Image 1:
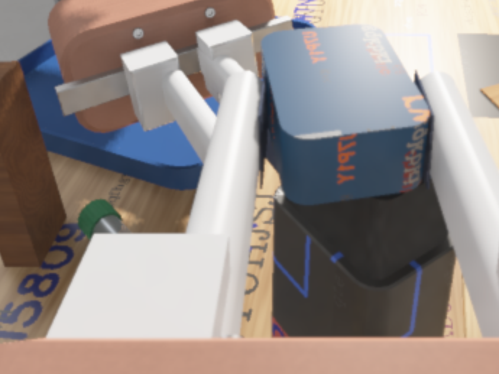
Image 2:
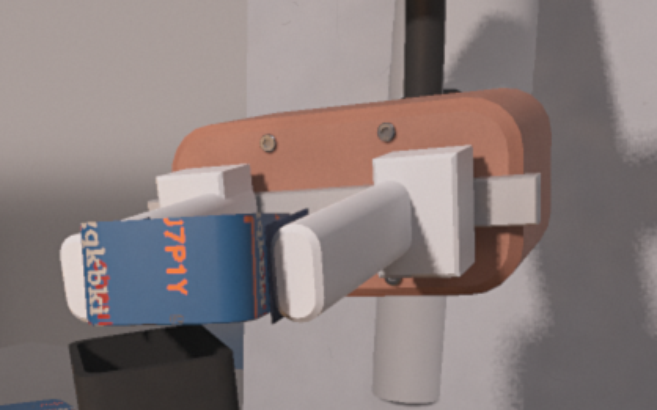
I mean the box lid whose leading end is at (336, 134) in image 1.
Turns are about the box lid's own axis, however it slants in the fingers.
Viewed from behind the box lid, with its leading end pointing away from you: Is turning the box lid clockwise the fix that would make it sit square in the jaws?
yes
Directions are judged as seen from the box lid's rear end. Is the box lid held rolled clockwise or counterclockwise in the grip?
counterclockwise
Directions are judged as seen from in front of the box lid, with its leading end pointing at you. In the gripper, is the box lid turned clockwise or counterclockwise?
clockwise
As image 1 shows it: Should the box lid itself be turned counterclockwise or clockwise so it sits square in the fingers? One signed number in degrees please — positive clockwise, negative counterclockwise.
11
